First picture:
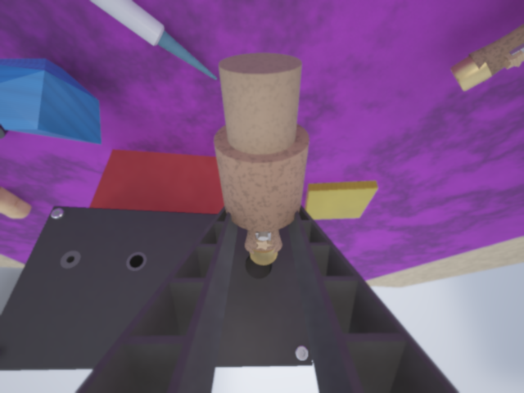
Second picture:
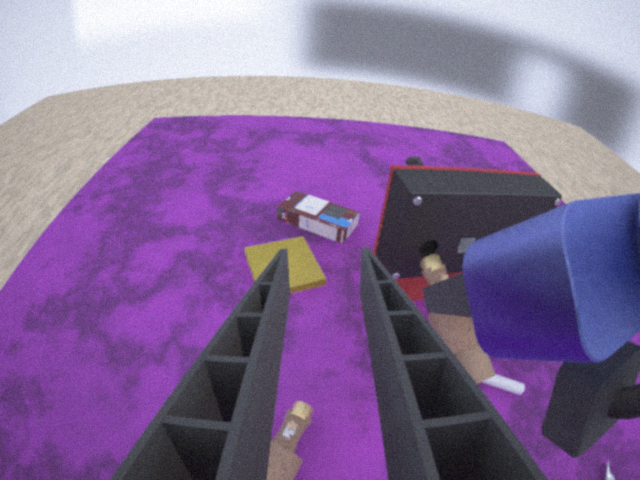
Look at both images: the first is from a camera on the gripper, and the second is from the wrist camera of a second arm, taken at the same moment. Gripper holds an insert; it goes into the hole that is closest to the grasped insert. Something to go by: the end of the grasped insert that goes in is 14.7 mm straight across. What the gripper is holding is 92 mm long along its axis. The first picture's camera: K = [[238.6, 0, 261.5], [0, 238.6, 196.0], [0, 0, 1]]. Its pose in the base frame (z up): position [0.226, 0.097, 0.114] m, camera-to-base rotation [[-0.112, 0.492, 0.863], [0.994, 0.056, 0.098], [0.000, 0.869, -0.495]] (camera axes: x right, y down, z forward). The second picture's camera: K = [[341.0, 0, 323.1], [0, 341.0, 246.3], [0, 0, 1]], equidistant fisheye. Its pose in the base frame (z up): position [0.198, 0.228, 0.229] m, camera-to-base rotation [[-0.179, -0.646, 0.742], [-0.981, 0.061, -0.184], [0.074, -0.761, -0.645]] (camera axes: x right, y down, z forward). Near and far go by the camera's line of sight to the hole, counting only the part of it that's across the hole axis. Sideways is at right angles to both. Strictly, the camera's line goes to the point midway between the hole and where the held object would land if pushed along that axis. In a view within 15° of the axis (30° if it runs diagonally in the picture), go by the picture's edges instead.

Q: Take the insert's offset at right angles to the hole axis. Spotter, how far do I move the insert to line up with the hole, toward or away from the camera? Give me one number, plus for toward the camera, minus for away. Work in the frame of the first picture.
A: +4.6 mm
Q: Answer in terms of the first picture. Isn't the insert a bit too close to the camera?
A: No
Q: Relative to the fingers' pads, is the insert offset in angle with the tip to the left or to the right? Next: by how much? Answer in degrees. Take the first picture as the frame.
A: 0°
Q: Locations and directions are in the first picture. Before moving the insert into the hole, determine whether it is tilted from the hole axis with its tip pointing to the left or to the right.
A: Right
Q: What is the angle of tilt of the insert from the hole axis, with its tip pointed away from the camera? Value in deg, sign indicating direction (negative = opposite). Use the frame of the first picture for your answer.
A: -14
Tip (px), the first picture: [263, 253]
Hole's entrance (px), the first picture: [258, 264]
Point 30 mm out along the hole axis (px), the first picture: [265, 248]
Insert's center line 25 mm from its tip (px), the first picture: [263, 222]
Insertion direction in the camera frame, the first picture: [-0.12, 0.49, 0.86]
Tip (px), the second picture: [429, 259]
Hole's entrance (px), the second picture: [428, 248]
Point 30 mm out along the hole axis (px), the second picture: [446, 277]
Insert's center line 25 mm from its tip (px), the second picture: [442, 290]
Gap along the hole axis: 7.2 mm
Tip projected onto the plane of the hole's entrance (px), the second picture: [425, 252]
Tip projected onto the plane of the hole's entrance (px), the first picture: [262, 257]
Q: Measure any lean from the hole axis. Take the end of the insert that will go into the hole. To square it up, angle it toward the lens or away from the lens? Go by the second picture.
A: Away from the lens
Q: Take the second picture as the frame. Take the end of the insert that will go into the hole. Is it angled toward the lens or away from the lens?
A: Toward the lens
